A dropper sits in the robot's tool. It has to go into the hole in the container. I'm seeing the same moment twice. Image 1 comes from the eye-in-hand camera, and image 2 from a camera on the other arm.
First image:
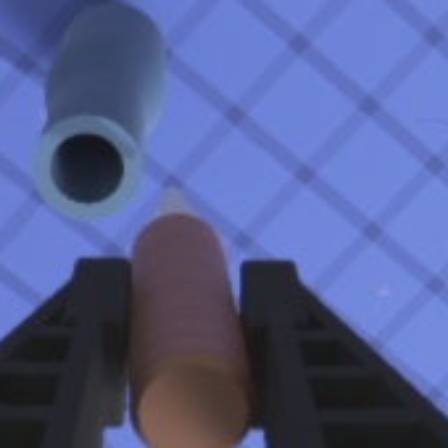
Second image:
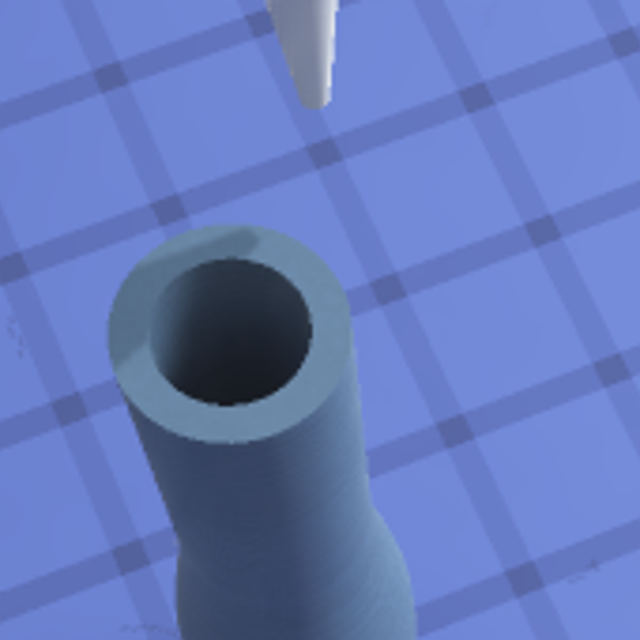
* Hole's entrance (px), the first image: (86, 168)
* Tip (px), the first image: (171, 192)
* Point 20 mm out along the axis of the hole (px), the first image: (77, 208)
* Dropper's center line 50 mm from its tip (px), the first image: (183, 316)
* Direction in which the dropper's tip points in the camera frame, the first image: [-0.10, -0.31, 0.95]
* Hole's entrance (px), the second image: (229, 331)
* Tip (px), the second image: (314, 97)
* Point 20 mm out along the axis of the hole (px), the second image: (187, 154)
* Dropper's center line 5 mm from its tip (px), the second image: (307, 43)
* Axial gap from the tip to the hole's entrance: 10 mm
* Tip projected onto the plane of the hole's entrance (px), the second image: (325, 188)
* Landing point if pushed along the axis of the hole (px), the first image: (171, 173)
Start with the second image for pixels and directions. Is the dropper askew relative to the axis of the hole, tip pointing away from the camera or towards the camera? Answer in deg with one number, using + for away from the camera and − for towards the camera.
-2
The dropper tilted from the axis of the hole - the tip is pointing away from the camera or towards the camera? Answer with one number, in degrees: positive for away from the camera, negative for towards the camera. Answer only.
-2
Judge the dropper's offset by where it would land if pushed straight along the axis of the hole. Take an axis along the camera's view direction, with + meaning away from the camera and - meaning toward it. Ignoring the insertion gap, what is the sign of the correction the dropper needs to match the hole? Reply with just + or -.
-
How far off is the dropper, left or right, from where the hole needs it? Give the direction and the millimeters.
9 mm right
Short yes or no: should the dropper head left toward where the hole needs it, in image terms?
Yes
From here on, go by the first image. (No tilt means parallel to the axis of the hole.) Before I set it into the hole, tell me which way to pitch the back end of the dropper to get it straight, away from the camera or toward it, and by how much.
Away from the camera by 2°
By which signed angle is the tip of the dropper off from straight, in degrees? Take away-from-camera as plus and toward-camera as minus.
+2°
